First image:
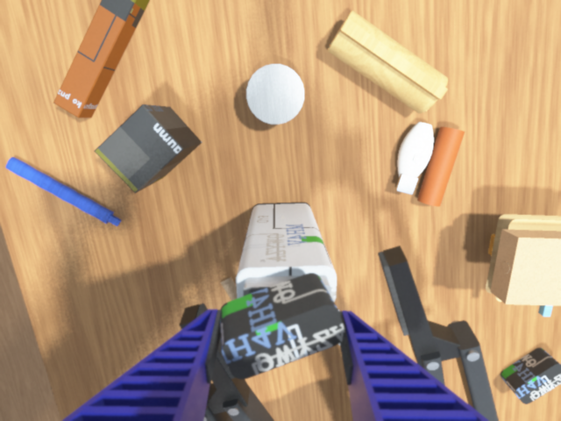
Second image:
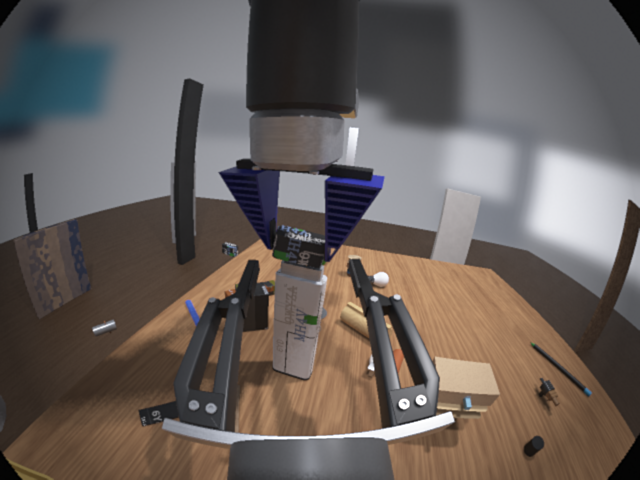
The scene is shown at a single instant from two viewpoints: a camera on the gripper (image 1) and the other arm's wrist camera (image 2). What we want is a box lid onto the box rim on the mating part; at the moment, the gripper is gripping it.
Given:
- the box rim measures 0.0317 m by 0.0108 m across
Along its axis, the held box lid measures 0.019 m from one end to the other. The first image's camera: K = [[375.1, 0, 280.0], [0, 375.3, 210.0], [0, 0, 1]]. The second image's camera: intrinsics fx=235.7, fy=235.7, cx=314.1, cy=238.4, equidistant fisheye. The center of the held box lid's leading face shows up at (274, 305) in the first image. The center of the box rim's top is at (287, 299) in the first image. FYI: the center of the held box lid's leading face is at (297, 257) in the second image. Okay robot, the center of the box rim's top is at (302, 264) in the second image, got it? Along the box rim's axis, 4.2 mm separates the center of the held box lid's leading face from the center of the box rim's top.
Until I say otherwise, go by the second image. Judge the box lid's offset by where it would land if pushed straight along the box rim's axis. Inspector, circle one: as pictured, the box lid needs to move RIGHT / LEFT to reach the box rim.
Right

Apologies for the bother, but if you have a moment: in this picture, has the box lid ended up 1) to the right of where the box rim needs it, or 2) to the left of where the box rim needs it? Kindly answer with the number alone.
2

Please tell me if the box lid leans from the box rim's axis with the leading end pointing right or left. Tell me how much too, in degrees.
left, 7°

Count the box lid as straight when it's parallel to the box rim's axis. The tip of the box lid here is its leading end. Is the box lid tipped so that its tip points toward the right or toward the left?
Its tip points toward the left.

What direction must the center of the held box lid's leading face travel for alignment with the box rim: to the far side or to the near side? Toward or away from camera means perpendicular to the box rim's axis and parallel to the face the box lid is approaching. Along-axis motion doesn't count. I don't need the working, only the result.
near side

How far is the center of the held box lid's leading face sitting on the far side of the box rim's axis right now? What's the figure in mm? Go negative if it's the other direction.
1.5
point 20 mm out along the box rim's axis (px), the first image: (289, 330)
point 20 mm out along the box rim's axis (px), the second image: (305, 238)

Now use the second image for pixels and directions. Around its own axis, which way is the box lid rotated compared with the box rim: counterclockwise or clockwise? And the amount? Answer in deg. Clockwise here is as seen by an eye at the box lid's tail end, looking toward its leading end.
counterclockwise, 15°

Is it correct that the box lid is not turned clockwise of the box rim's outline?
Yes

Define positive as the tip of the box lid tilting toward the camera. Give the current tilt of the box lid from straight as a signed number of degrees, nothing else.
-10
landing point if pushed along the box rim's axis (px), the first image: (274, 299)
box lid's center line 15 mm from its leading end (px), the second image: (301, 240)
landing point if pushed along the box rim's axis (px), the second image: (296, 262)
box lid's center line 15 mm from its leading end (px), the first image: (282, 333)
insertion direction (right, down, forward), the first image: [-0.01, -0.24, 0.97]
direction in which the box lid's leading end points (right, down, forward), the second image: [-0.24, 0.86, 0.44]

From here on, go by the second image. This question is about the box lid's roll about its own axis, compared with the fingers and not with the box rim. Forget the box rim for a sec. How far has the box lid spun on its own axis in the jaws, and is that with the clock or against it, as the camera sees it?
17 degrees against the clock
